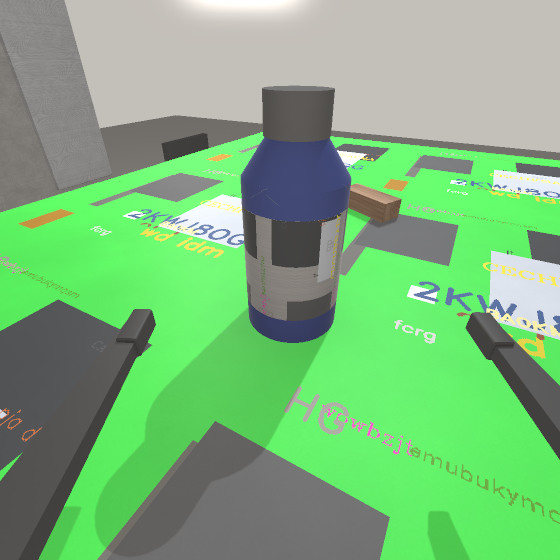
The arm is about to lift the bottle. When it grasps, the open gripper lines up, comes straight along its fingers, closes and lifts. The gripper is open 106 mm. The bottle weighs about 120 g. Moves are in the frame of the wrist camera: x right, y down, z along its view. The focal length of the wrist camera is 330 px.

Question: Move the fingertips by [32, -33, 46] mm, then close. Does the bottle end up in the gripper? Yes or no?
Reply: No

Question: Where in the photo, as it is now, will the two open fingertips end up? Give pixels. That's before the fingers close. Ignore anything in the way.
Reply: [258, 237] and [480, 239]
